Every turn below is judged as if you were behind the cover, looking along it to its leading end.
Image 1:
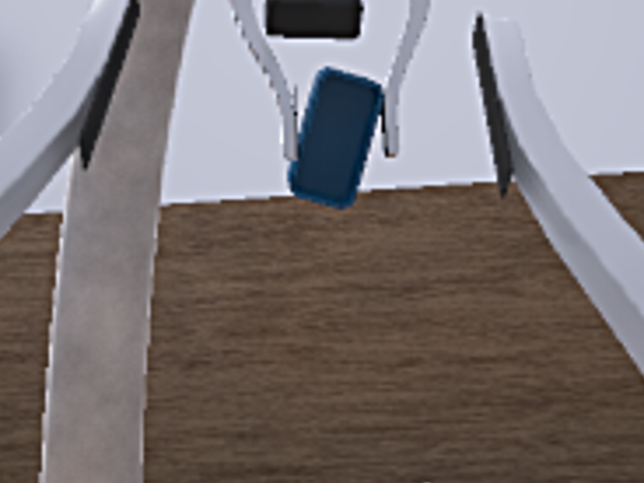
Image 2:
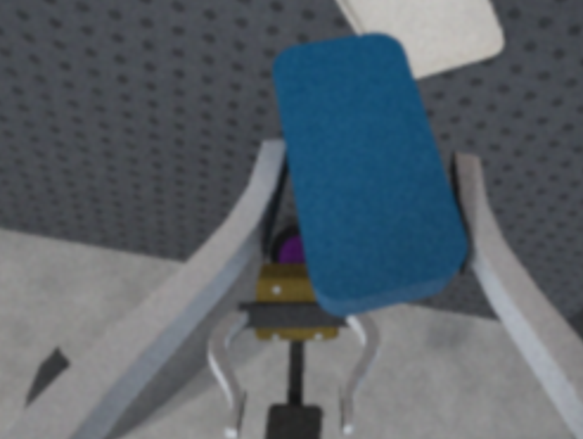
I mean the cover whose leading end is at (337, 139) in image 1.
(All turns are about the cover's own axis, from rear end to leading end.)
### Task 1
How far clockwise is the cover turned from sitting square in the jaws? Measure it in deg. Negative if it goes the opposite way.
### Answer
-17
